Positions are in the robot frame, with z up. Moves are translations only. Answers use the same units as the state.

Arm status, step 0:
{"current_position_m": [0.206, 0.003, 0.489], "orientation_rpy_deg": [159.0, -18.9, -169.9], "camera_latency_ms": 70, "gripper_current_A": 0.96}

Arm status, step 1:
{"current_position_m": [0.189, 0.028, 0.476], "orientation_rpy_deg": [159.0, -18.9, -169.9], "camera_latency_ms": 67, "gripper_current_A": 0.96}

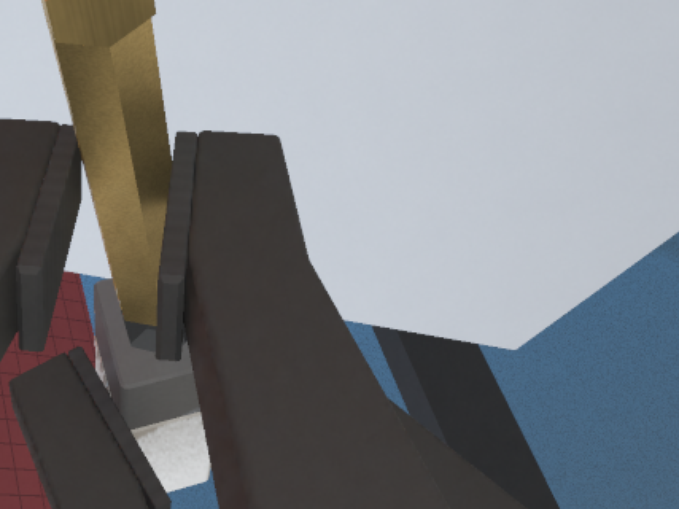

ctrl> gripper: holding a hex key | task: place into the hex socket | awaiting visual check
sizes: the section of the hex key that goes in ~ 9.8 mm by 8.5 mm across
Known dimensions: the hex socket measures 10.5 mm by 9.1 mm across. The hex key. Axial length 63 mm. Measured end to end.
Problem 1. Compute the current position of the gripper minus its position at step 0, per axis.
[-0.017, 0.025, -0.013]
